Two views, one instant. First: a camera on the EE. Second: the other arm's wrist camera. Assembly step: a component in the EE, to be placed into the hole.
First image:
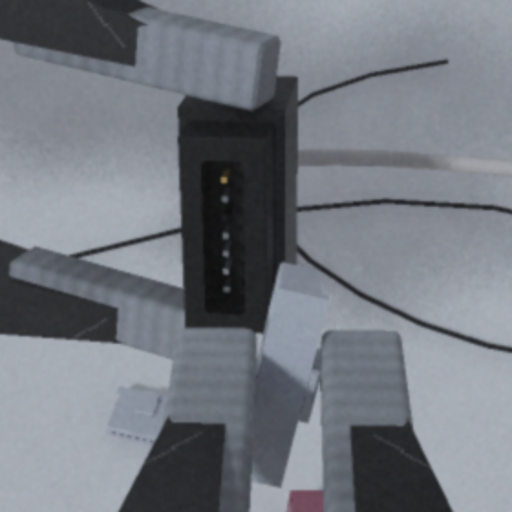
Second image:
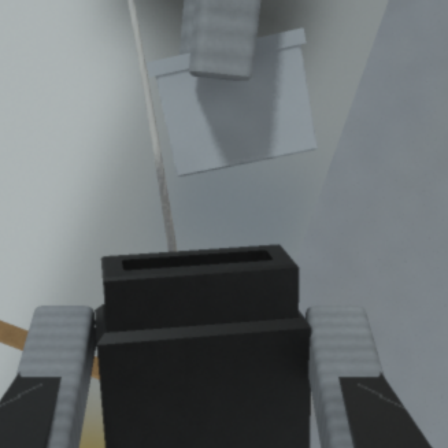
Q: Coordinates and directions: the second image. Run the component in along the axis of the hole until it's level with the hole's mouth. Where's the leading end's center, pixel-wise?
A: [248, 239]
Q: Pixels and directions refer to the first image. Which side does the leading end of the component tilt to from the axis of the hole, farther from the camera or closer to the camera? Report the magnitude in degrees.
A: 10° farther
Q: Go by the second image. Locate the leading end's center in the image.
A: [247, 161]
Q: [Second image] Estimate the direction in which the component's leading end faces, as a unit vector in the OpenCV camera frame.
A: [0.21, 0.93, 0.29]
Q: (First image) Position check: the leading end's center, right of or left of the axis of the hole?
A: right
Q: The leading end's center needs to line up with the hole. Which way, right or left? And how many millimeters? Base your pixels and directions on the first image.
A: 11 mm left
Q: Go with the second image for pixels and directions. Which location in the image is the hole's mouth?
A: [196, 260]
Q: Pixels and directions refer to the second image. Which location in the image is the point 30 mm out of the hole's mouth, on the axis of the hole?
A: [188, 33]
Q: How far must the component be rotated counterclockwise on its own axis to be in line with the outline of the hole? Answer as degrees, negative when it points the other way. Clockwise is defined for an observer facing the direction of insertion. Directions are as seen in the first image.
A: +13
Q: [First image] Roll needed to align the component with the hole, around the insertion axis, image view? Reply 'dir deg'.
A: ccw 13
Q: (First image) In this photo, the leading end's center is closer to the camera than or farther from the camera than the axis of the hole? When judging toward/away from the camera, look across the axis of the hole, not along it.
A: farther
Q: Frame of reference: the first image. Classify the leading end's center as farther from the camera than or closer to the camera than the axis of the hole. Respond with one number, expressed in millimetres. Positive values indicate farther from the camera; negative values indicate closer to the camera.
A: +6
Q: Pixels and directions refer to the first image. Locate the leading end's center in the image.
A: [281, 346]
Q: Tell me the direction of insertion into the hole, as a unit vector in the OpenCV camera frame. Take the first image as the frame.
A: [0.10, -0.43, 0.90]
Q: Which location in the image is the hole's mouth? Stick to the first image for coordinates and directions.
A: [223, 240]
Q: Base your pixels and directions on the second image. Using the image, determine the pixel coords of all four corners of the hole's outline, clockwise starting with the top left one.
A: [121, 259], [266, 249], [274, 260], [123, 270]
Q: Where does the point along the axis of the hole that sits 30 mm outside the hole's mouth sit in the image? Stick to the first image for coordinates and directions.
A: [182, 342]
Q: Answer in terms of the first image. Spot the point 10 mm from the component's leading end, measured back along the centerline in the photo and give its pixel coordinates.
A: [280, 372]
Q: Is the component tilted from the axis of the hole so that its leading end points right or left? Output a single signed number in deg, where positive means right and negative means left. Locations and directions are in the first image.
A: -2
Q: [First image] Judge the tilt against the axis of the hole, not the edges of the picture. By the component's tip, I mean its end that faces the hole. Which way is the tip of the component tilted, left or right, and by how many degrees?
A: Left, 2 degrees
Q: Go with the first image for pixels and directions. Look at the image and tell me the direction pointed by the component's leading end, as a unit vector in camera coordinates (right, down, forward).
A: [0.01, -0.28, 0.96]
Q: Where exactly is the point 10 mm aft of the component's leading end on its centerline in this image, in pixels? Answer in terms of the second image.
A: [234, 91]
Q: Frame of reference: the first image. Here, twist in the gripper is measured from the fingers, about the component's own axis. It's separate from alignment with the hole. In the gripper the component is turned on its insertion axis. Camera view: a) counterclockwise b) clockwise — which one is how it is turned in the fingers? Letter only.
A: b
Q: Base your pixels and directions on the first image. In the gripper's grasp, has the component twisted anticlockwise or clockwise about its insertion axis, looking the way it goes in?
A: Clockwise
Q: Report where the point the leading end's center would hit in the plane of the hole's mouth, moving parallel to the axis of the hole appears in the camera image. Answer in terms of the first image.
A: [290, 306]
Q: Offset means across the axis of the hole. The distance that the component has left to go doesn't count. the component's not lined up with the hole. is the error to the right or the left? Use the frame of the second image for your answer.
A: to the right
